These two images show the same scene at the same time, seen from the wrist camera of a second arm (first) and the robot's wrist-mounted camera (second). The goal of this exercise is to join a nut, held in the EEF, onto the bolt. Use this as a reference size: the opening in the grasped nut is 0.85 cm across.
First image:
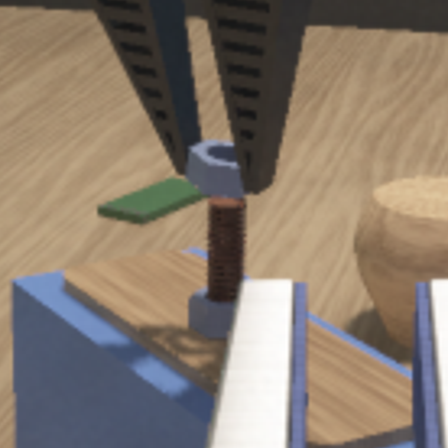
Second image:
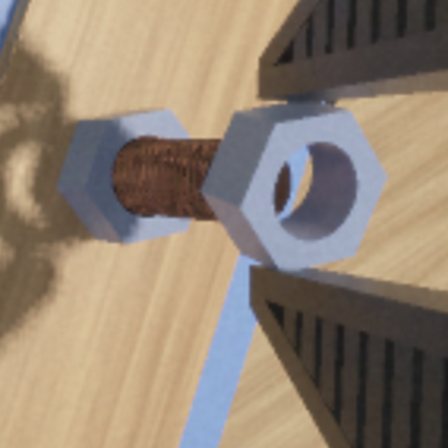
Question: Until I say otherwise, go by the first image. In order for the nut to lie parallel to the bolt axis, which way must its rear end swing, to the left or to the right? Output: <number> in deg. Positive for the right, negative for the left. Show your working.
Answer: Leading end at (222,185)
10 mm back along its center line: (229,138)
If it were straight, that would be at (222,136)
The difference has a component of 6.5 px to the right
At about 5.1 px/mm, that's 6.5 / 5.1 = 1.3 mm
Its rear end leans asin(1.3 / 10) = 7° that way, so its leading end points to the left
Answer: -7
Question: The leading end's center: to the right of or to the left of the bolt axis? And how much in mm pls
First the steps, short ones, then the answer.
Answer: Leading end at (222,185), bolt at (227,199)
Gap along the axis ≈ 3.1 mm
Pushed straight on, it lands at (222,199)
Its miss has a component of 5.0 px to the left
Scale that way ≈ 5.03 px/mm
Offset = 5.0 / 5.03 = 1.0 mm
Answer: 1.0 mm left
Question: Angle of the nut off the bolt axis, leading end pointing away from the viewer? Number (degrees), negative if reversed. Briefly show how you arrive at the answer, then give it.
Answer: If it were straight, the nut would be seen about 74° from end-on
It's seen about 67° from end-on
Its rear end leans 74 - 67 = 7° toward the viewer, so its leading end points away from the viewer
Answer: +7
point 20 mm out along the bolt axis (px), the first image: (228,102)
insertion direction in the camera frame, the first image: [-0.03, 0.95, 0.30]
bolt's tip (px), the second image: (258,183)
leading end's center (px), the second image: (271,175)
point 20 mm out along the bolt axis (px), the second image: (400,192)
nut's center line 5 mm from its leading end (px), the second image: (303,187)
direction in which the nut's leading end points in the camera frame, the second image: [-0.45, -0.18, 0.87]
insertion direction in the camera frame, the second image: [-0.47, -0.01, 0.88]
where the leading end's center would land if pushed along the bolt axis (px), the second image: (252,174)
